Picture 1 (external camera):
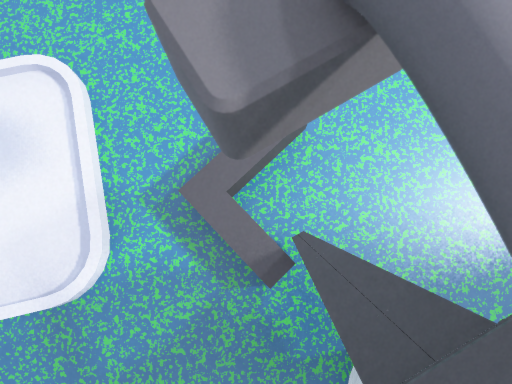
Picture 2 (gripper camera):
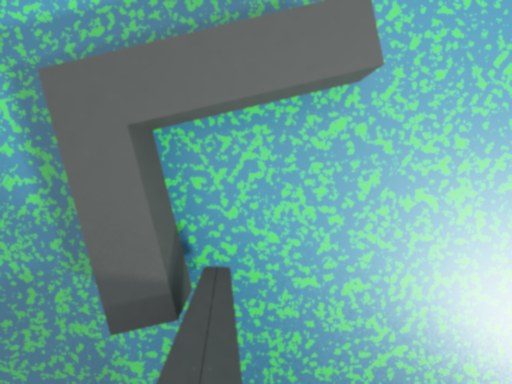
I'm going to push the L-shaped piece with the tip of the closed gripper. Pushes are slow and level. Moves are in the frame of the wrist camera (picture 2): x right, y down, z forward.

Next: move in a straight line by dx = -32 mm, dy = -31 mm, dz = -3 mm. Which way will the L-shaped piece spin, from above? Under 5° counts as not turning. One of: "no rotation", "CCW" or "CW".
CW

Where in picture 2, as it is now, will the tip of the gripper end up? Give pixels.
(112, 175)
